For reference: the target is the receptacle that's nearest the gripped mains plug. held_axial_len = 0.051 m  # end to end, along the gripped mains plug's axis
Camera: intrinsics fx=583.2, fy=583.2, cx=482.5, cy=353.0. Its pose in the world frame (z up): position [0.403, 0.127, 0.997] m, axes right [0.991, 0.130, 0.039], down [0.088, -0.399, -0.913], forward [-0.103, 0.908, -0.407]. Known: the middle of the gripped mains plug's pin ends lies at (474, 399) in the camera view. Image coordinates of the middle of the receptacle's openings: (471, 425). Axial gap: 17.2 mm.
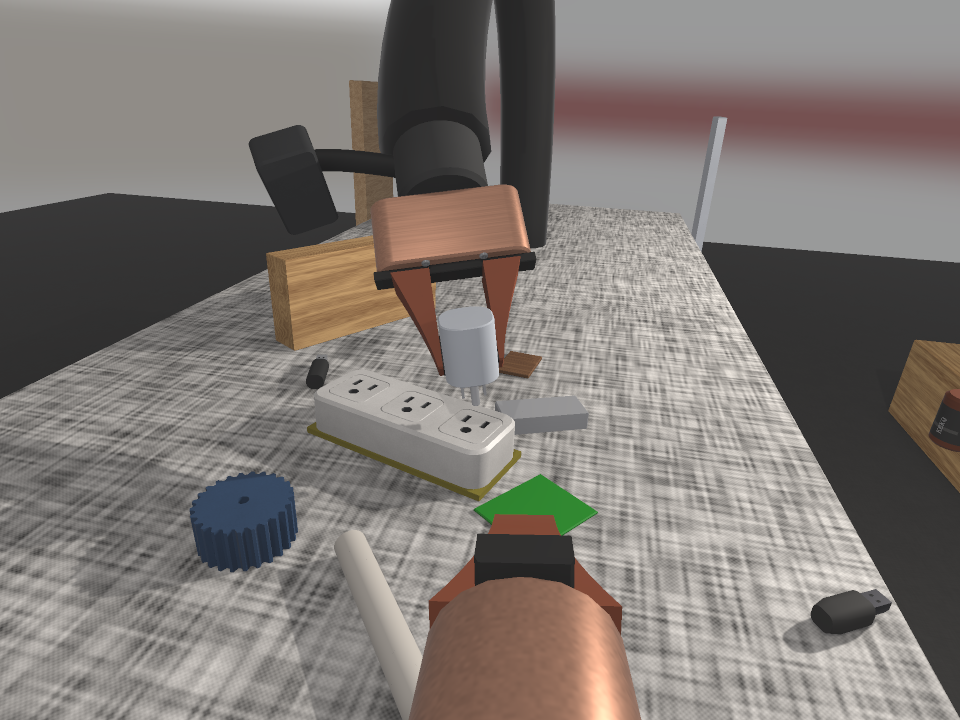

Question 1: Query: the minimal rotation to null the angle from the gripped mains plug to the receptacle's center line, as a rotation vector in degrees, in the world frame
[-3, 7, 0]
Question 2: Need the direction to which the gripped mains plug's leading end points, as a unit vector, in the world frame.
[0.12, 0.06, -0.99]
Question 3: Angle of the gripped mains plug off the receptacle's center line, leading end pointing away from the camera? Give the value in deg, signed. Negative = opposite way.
2
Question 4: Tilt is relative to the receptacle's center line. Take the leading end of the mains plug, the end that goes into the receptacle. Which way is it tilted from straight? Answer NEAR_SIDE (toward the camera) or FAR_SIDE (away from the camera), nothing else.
FAR_SIDE
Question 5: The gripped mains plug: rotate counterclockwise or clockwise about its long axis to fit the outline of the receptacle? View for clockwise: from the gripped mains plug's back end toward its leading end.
Clockwise
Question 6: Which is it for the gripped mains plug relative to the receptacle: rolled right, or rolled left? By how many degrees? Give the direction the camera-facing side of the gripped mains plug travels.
37 degrees right
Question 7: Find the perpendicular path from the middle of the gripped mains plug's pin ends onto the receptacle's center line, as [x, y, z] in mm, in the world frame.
[-1.6, -0.7, 0.0]
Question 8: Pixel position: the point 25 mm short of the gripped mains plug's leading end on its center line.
(470, 360)
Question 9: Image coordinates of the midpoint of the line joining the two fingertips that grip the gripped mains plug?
(471, 368)
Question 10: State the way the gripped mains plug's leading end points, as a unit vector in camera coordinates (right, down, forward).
[0.09, 0.89, 0.44]
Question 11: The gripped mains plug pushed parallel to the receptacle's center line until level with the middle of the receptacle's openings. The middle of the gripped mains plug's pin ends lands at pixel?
(473, 425)
